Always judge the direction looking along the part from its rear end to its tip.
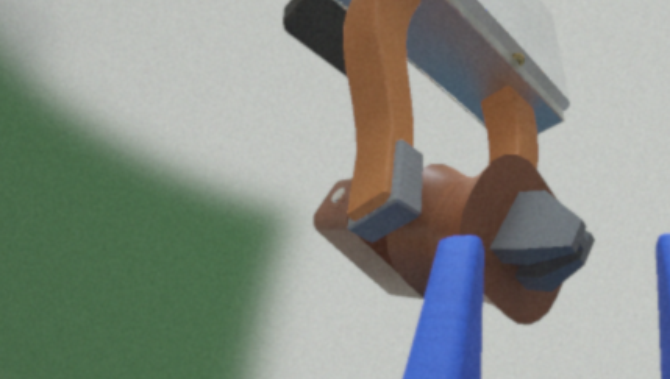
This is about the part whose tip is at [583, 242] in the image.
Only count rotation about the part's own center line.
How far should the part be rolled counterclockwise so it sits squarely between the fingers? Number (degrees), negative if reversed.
-14
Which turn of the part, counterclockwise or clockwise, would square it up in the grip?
clockwise
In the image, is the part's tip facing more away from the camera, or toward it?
toward
